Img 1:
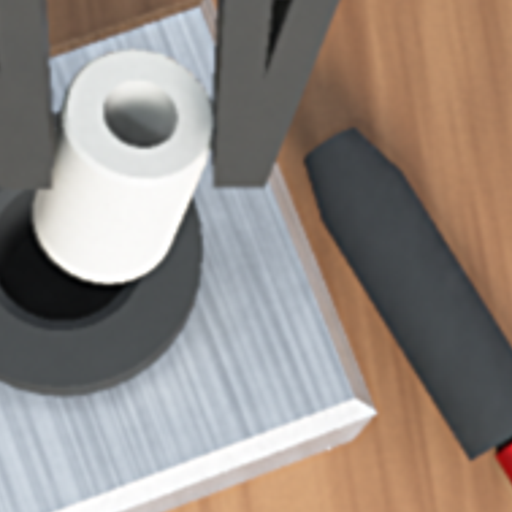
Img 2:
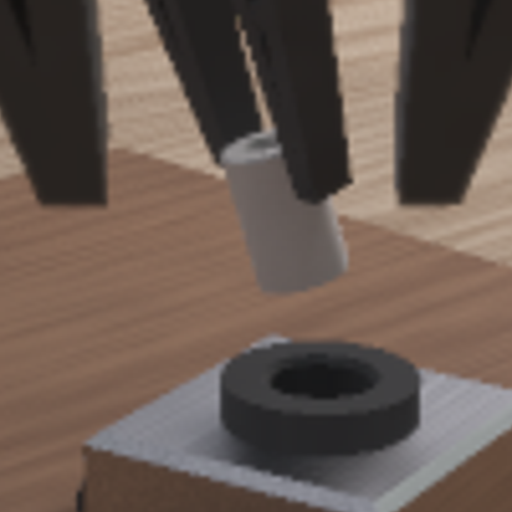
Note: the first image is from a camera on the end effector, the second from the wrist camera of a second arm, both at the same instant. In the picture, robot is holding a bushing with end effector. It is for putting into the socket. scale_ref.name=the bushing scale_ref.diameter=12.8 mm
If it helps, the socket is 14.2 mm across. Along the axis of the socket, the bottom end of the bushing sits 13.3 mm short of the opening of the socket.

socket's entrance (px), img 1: [62, 247]
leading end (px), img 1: [104, 216]
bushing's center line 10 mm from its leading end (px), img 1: [122, 166]
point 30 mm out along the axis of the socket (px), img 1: [49, 168]
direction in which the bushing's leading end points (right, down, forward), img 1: [-0.22, 0.41, 0.88]
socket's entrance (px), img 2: [320, 375]
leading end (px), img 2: [303, 275]
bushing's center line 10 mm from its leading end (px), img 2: [284, 207]
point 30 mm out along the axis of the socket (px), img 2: [325, 164]
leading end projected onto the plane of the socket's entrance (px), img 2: [302, 366]
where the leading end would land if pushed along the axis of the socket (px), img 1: [106, 248]

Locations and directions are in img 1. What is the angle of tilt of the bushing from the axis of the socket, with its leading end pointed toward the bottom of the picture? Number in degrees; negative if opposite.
13

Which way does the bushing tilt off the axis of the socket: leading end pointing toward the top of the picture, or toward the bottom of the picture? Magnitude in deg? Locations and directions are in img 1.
13 degrees down

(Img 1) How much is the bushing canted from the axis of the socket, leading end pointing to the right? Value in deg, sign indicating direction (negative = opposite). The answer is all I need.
-10

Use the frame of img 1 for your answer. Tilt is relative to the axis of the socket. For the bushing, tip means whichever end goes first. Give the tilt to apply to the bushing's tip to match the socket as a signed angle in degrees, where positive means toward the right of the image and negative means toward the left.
+10°

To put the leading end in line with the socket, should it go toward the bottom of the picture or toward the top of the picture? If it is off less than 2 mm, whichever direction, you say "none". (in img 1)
none

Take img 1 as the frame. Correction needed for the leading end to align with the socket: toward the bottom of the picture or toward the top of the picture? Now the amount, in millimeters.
0.1 mm up

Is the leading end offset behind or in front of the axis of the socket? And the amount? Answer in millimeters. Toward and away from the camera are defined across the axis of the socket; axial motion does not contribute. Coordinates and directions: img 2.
3.3 mm behind
